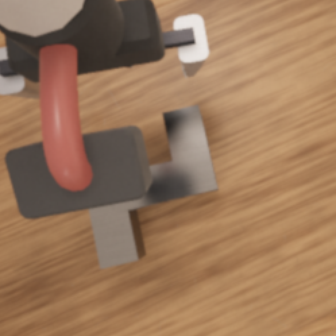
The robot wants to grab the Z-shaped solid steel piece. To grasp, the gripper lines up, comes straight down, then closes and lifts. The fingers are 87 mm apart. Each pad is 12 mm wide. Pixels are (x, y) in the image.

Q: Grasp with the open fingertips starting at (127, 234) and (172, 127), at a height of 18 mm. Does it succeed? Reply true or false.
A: false
